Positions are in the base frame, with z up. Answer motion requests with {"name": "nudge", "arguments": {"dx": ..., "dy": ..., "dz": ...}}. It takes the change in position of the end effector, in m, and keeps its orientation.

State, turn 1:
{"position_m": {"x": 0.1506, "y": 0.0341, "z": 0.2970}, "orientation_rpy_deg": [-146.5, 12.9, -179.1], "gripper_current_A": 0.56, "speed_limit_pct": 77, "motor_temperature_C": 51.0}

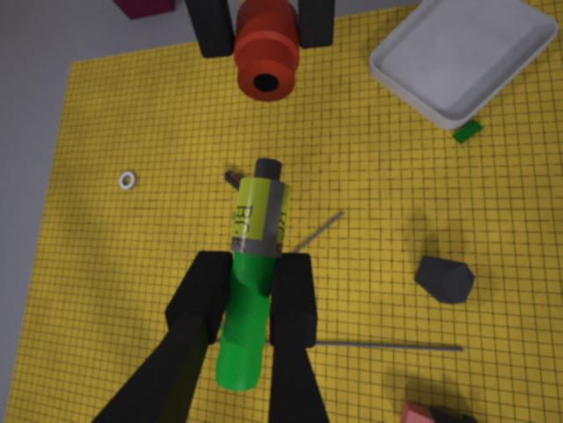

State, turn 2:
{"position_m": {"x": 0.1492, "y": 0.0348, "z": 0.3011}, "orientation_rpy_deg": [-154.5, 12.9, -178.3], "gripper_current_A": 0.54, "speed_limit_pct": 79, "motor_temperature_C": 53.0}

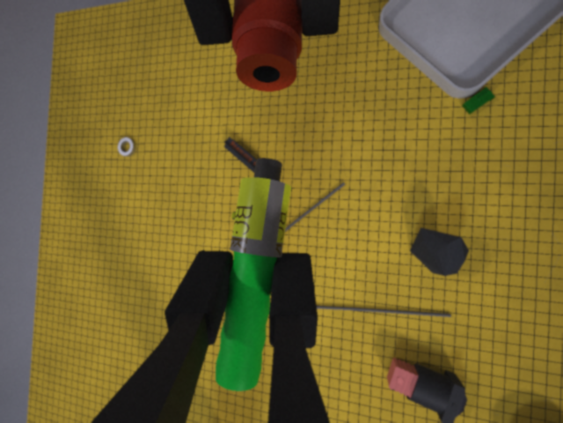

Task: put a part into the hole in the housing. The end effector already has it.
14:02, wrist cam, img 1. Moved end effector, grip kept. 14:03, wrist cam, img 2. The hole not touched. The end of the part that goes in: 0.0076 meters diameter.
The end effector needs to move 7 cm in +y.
{"name": "nudge", "arguments": {"dx": 0.0000, "dy": 0.0700, "dz": 0.0000}}
